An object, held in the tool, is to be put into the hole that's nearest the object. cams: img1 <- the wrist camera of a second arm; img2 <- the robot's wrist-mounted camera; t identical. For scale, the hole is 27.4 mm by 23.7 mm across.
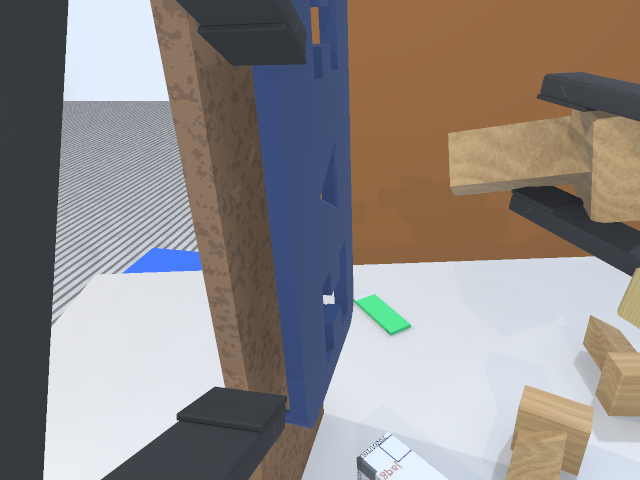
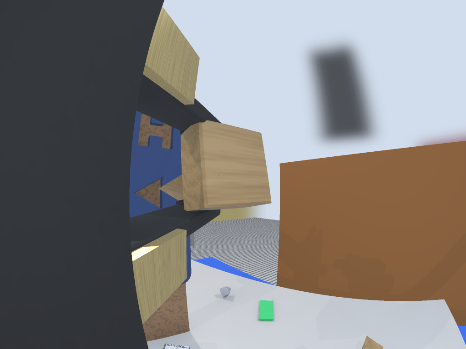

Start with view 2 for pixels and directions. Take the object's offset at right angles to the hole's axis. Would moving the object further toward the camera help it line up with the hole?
Yes
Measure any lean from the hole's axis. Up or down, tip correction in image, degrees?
Up 9°
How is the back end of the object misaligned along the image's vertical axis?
Tilted up
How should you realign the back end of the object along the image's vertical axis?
Tilt it down
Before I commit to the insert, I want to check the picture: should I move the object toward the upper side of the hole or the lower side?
Move it toward the lower side in the picture.
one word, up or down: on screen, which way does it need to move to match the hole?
down
